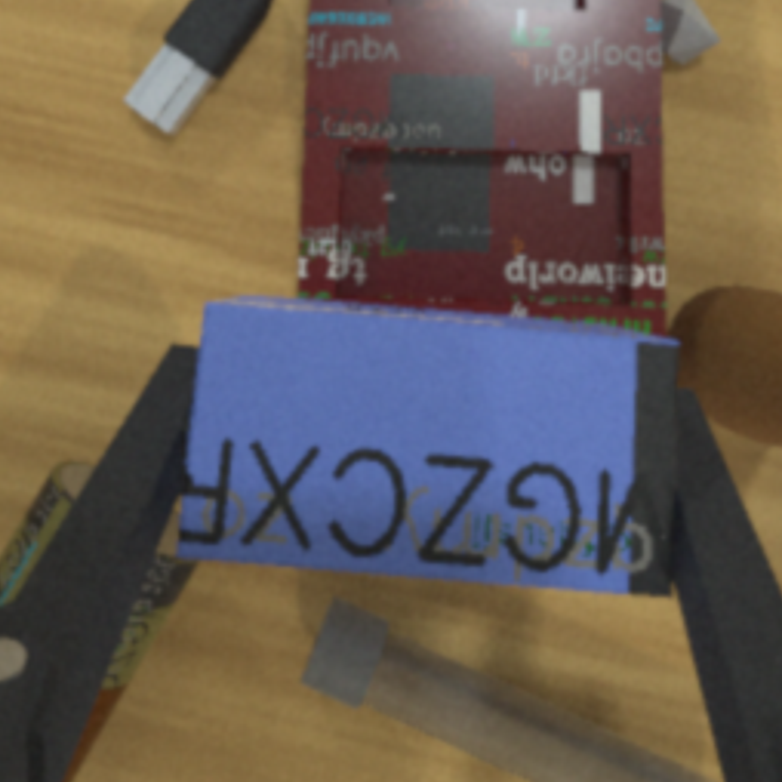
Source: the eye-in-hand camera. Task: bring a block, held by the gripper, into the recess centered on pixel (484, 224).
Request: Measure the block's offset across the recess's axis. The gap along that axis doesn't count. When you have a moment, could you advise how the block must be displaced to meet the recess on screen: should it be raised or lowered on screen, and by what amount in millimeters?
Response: Raised, 25.2 mm
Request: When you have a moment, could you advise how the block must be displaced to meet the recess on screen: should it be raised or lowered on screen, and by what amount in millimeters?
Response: Raised, 25.2 mm
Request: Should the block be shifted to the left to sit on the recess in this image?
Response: No
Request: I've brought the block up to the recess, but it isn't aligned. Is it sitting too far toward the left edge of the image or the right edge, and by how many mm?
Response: The left edge, 12.0 mm
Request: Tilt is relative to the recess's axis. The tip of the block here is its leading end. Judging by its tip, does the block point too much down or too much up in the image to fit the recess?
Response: down
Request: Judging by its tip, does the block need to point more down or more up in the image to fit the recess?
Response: up
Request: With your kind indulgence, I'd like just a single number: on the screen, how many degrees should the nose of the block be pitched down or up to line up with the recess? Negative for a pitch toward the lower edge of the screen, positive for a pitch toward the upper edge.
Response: +2°
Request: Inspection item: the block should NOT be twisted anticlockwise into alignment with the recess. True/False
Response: False
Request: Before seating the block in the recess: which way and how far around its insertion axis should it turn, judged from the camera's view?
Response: counterclockwise 3°
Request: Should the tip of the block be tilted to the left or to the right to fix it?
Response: The tip should be tilted to the right.
